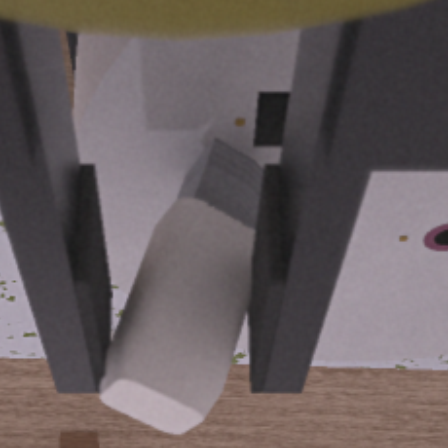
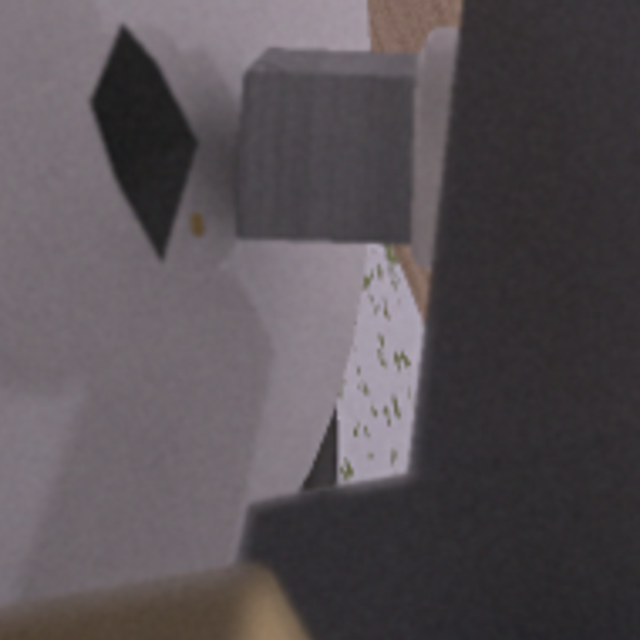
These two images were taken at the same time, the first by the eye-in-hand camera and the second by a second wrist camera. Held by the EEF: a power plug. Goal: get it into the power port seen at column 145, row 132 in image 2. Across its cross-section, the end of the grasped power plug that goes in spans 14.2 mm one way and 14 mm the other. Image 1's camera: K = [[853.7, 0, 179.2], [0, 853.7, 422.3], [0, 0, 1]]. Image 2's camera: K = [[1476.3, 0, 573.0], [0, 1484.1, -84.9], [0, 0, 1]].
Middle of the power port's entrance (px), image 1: [295, 120]
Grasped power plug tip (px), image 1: [231, 174]
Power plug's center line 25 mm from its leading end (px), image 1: [195, 278]
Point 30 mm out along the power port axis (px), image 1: [305, 260]
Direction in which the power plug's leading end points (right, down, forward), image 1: [0.29, -0.88, 0.38]
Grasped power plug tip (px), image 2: [254, 136]
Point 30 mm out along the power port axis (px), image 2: [508, 49]
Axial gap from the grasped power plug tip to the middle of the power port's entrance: 0.27 cm
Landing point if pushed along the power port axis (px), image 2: [225, 143]
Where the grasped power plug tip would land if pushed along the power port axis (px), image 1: [231, 162]
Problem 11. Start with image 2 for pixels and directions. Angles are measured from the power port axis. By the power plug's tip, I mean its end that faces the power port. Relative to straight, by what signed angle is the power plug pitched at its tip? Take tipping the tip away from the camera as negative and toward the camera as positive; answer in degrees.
+8.5°
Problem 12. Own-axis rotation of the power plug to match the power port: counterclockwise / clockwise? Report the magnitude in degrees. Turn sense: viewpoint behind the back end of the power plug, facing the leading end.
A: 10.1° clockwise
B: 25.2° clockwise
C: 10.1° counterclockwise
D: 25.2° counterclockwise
D
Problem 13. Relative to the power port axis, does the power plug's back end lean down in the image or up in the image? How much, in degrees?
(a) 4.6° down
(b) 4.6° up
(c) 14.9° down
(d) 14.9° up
c
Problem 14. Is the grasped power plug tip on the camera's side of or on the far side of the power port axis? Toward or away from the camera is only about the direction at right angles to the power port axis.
Far side
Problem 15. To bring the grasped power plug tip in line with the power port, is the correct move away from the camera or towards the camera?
Towards
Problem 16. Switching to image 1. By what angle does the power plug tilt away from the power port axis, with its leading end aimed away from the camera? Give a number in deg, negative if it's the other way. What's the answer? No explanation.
+3.9
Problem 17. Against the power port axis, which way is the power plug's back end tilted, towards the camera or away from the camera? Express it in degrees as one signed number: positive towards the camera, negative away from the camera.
+3.9
